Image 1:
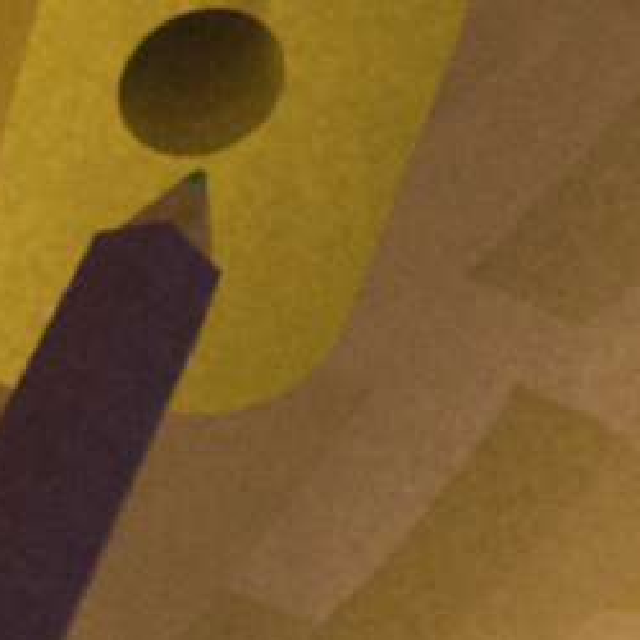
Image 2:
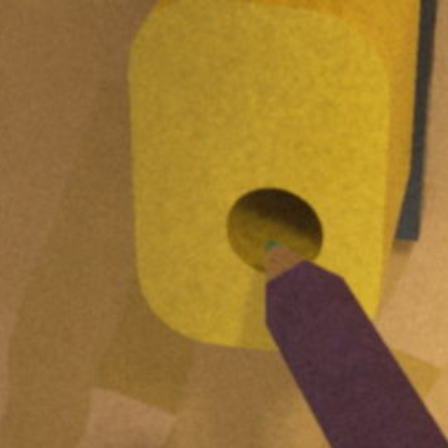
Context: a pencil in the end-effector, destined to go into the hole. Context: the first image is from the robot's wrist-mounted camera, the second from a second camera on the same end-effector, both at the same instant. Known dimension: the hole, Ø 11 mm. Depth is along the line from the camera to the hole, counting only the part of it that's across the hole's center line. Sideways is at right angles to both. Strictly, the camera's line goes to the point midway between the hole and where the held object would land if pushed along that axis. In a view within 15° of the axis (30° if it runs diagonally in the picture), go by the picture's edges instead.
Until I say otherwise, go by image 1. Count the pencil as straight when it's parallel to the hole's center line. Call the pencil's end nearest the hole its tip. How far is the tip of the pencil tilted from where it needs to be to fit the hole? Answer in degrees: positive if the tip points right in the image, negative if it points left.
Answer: +21°
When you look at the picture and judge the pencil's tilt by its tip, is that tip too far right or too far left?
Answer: The tip is too far right.
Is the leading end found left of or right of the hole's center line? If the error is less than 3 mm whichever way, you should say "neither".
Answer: neither
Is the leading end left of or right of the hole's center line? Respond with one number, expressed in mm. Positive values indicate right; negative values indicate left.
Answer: -2.1
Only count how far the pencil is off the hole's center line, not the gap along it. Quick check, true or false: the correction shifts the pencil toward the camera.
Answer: True
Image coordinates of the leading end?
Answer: (199, 174)
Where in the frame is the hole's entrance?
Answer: (201, 84)
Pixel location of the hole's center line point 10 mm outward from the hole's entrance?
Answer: (231, 159)
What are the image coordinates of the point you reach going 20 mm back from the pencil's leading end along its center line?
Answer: (124, 333)
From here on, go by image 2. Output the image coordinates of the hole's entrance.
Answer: (274, 232)
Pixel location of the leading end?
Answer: (270, 243)
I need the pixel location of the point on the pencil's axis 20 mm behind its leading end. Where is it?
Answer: (319, 327)
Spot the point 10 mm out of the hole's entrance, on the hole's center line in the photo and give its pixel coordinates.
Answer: (259, 274)
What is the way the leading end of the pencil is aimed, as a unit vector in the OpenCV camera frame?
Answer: [-0.38, -0.52, 0.77]
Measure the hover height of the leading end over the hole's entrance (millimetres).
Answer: 7.6
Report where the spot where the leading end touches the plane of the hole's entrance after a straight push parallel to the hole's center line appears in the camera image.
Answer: (282, 212)
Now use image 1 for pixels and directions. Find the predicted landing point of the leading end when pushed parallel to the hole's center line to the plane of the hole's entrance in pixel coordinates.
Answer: (177, 117)
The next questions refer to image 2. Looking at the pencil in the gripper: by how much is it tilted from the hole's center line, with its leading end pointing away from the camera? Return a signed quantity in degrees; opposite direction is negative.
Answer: 10
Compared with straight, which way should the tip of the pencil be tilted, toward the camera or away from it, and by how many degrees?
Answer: Toward the camera, 10°
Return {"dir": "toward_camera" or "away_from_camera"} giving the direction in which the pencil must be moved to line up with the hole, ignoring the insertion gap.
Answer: {"dir": "away_from_camera"}
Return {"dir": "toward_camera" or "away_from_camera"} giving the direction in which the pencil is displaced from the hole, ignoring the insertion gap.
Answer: {"dir": "toward_camera"}
